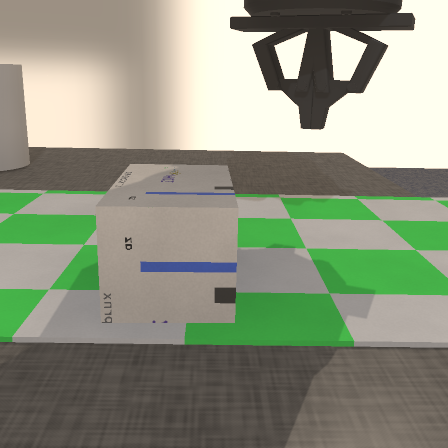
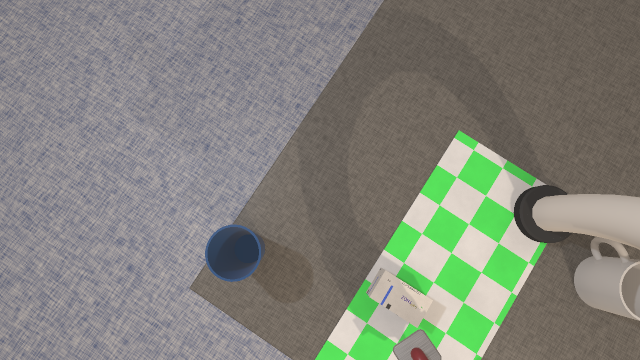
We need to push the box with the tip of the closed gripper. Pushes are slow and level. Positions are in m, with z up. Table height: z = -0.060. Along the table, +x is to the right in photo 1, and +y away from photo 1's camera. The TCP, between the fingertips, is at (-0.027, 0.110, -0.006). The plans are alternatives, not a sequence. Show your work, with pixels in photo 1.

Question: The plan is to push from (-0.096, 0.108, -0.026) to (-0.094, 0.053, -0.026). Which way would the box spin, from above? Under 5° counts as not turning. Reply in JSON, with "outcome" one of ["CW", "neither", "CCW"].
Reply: Center of mass: (174, 231)
Path: (183, 164) to (178, 185)
The line of the push goes through the center of mass.
That leaves almost no lever to turn it.
Answer: {"outcome": "neither"}

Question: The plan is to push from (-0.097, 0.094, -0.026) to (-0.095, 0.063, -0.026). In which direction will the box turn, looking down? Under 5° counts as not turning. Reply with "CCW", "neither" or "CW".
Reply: Center of mass: (174, 231)
Path: (179, 169) to (177, 181)
The line of the push goes through the center of mass.
That leaves almost no lever to turn it.
Answer: neither
